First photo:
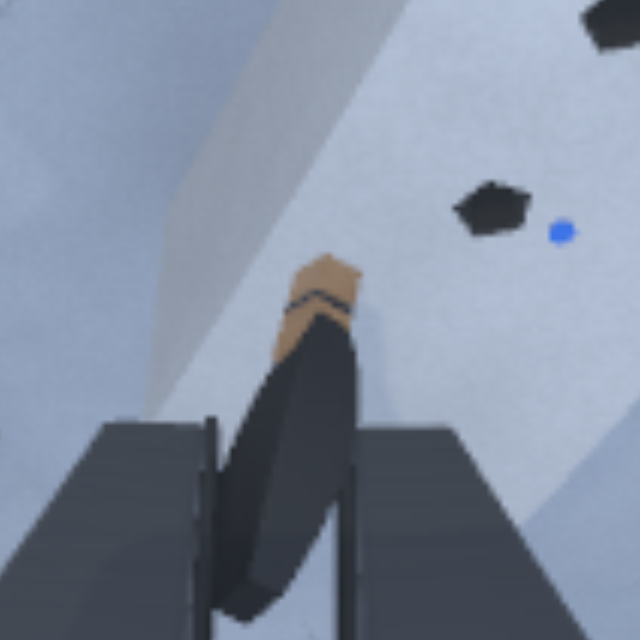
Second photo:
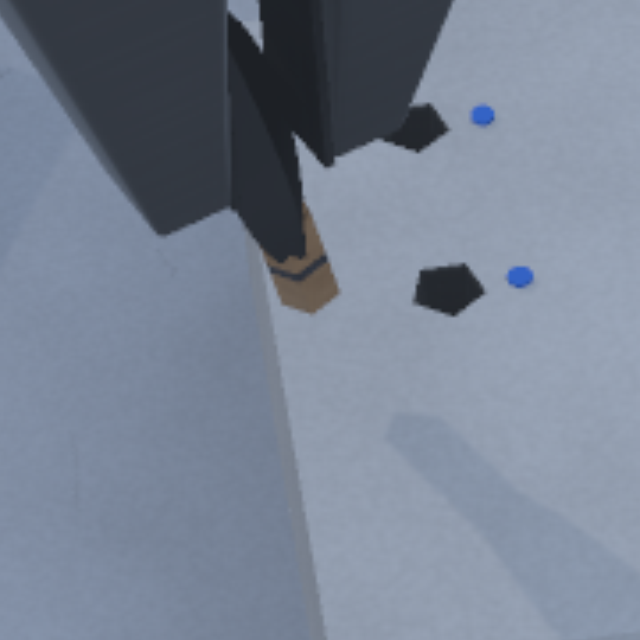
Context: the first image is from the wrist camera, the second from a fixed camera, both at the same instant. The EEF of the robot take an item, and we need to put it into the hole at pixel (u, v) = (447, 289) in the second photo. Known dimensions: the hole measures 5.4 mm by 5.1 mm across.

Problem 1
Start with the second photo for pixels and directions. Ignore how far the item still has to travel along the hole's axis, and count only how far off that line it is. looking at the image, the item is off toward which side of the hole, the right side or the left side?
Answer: the left side
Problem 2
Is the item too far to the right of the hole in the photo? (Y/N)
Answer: N
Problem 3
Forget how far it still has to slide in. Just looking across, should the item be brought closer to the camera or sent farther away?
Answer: farther away
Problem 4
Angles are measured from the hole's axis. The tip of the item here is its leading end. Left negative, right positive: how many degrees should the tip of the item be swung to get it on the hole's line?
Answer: -10.6°
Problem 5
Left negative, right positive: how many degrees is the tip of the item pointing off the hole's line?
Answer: 10.6°
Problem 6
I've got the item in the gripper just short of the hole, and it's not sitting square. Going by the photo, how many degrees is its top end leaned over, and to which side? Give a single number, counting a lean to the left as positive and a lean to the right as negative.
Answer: 10.6°
